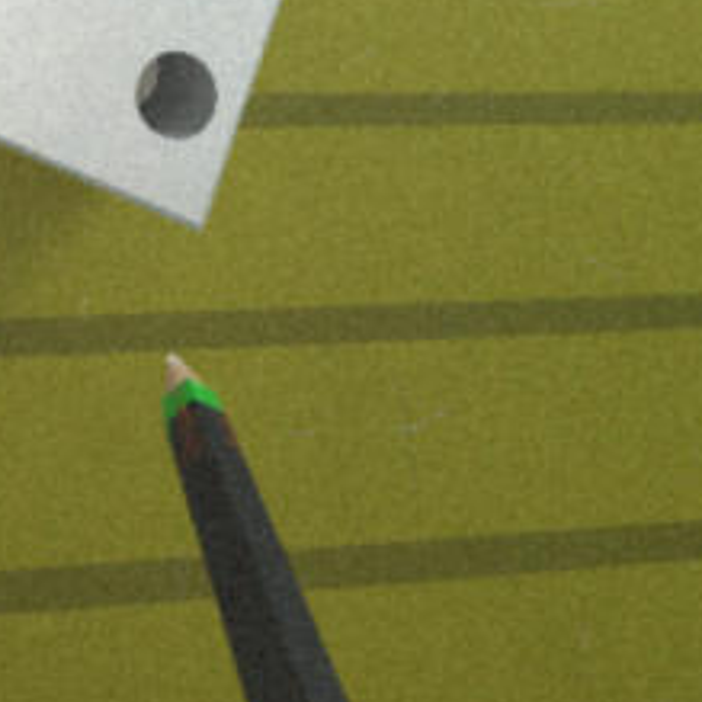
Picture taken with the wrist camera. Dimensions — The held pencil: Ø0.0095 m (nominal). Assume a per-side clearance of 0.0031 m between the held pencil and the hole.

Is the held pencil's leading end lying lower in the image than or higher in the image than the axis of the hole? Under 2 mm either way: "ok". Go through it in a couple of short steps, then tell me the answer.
Leading end at x=171, y=357, hole at x=176, y=95
Gap along the axis ≈ 11.2 mm
Pushed straight in, it lands at x=154, y=334
Its miss has a component of 238.2 px down in the image
Scale that way ≈ 6.02 px/mm
Offset = 238.2 / 6.02 = 39.6 mm
Answer: Lower

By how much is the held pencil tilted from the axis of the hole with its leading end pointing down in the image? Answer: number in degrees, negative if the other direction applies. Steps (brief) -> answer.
Leading end at x=171, y=357
50 mm back along its center line: x=230, y=520
If it were straight, that would be at x=281, y=502
The difference has a component of 16.8 px down in the image
At about 9.33 px/mm, that's 16.8 / 9.33 = 1.8 mm
Its rear end leans asin(1.8 / 50) = 2° that way, so its leading end points up in the image
Answer: -2

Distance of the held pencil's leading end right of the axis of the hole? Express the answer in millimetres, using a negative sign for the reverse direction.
-5.4
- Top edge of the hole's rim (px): x=175, y=50
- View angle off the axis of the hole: 17°
